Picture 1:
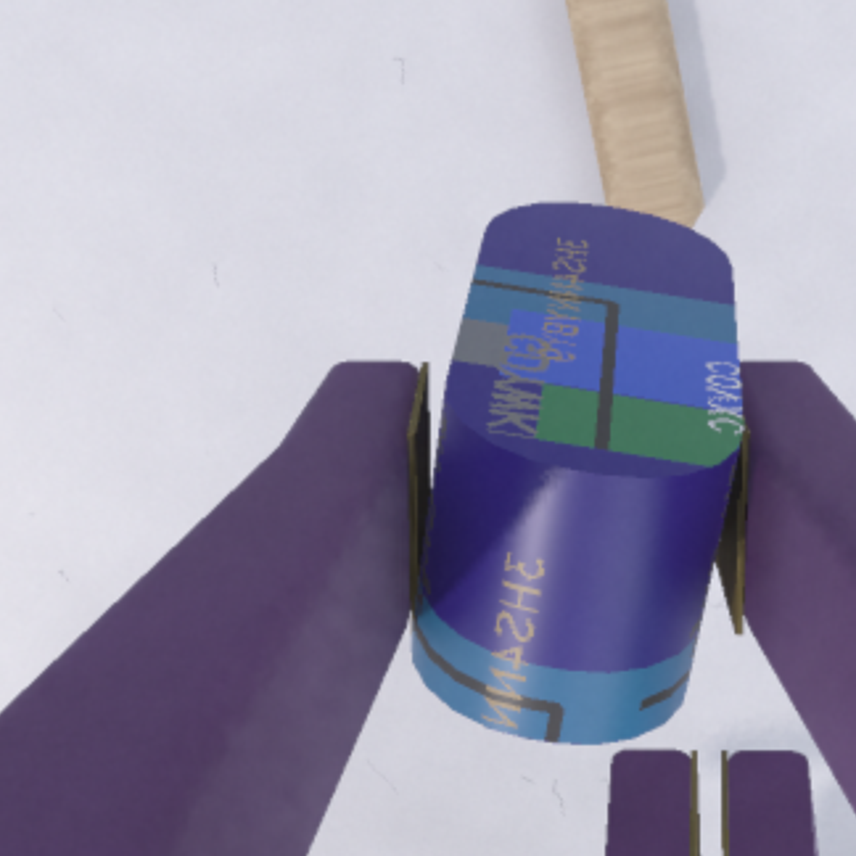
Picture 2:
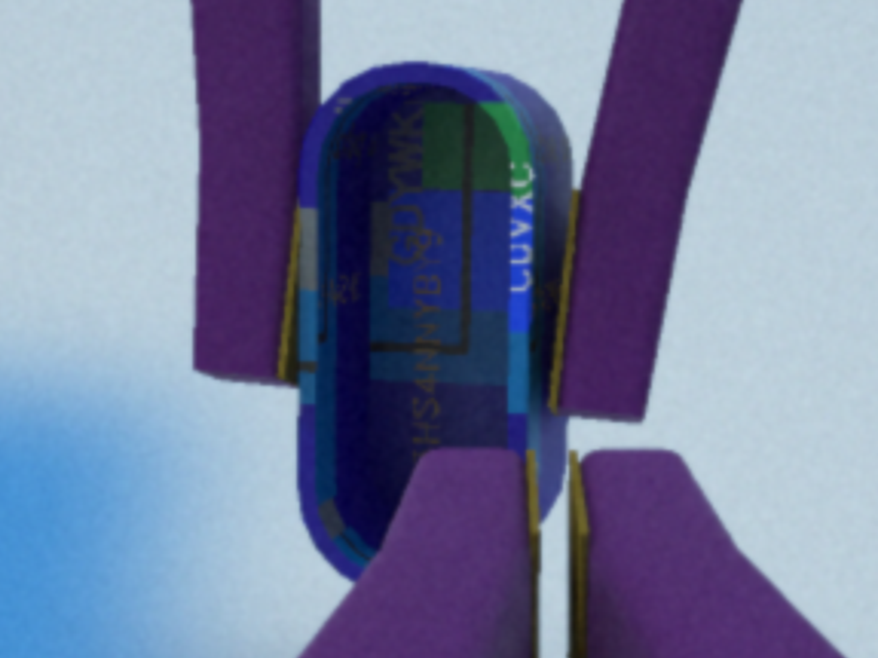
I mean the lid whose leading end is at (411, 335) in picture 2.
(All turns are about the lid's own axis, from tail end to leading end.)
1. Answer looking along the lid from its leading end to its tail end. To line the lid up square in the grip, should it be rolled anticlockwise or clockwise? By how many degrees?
4° clockwise

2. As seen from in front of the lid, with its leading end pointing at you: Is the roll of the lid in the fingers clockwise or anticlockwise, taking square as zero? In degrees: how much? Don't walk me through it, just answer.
4° anticlockwise
